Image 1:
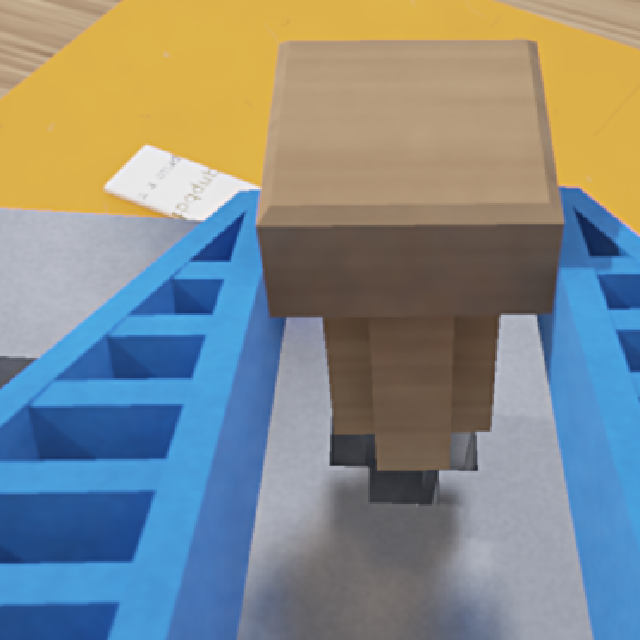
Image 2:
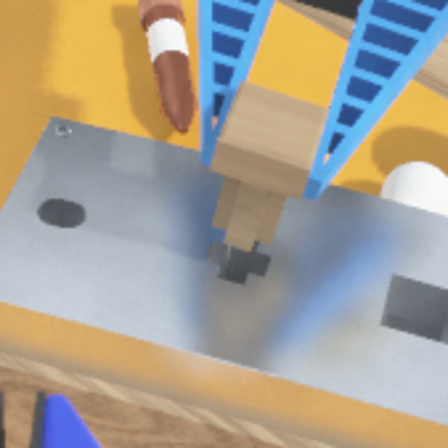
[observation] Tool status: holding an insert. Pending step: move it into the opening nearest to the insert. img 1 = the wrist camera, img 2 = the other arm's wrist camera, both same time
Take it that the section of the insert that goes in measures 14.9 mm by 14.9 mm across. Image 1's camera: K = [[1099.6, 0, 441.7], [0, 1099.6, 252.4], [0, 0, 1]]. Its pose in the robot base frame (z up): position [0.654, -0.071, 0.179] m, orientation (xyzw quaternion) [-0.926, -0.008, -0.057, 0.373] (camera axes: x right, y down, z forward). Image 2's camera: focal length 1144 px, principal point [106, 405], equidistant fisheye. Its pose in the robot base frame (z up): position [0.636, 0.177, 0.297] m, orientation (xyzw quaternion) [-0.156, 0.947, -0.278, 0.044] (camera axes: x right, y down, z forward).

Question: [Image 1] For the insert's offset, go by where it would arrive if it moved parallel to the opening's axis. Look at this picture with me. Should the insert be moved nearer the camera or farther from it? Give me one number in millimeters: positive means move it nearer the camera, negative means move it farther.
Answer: -2.4 mm
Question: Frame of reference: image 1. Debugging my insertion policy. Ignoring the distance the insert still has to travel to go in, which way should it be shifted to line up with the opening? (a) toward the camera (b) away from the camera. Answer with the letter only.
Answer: b
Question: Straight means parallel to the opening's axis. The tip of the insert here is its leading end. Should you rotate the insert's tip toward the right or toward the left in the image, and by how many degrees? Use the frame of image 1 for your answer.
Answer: Toward the left, 6°
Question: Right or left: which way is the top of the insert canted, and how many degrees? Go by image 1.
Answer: Left, 6 degrees
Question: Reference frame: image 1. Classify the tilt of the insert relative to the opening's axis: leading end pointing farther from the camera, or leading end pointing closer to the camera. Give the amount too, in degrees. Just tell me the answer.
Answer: 1° farther
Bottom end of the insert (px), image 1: [412, 404]
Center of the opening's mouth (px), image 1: [404, 439]
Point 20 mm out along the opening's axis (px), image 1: [423, 315]
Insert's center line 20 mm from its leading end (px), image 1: [410, 263]
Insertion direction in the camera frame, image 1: [-0.11, 0.69, 0.71]
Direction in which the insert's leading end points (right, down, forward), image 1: [-0.01, 0.69, 0.72]
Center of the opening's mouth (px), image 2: [238, 258]
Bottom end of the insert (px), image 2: [244, 225]
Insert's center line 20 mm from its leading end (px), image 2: [261, 169]
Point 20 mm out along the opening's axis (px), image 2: [246, 203]
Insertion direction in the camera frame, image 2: [0.00, 0.54, 0.84]
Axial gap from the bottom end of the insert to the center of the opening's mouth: 9.6 mm
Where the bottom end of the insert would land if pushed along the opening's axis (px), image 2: [240, 251]
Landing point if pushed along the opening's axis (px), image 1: [403, 459]
